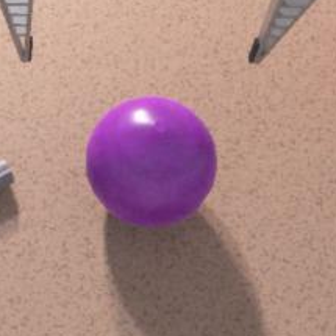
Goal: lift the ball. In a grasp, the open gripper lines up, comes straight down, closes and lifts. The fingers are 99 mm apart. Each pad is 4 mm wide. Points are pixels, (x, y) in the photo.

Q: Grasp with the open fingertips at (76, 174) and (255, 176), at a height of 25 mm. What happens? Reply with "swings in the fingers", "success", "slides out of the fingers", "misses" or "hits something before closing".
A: success
